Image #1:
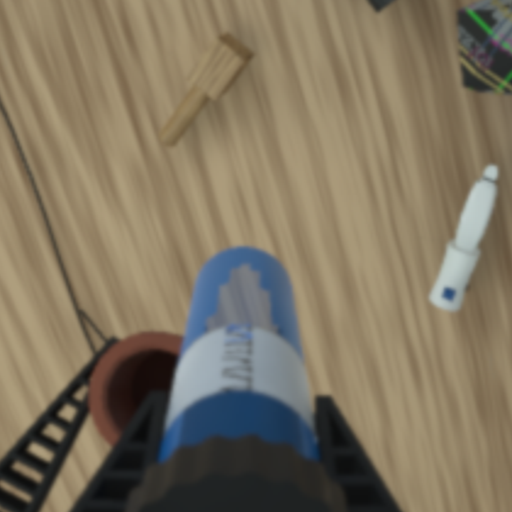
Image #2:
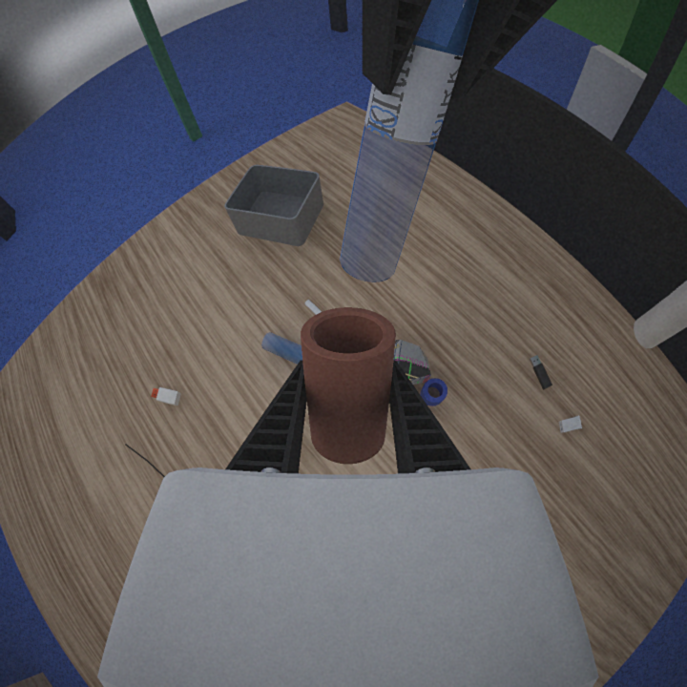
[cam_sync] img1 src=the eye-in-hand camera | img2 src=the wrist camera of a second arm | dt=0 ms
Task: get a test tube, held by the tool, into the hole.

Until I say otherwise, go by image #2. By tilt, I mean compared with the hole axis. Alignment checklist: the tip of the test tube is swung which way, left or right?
left
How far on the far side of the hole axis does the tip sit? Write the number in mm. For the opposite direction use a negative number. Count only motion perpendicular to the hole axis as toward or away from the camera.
31.6
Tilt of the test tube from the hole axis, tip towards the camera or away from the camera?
away
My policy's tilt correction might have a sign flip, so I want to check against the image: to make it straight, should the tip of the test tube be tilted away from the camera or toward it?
The tip should be tilted toward the camera.
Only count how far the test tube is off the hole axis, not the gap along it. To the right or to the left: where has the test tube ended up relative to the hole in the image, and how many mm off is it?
To the right, 6.7 mm
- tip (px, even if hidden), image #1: [243, 293]
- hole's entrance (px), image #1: [154, 397]
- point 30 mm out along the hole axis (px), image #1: [140, 405]
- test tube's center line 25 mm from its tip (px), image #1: [242, 328]
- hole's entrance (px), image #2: [348, 330]
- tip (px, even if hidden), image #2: [367, 264]
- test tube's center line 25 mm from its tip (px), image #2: [380, 212]
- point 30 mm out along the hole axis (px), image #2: [348, 245]
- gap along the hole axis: 10.7 mm
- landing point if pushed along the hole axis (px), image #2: [366, 288]
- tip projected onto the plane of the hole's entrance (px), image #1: [243, 296]
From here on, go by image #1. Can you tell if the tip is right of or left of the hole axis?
right
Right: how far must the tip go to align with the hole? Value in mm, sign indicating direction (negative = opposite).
-21.2
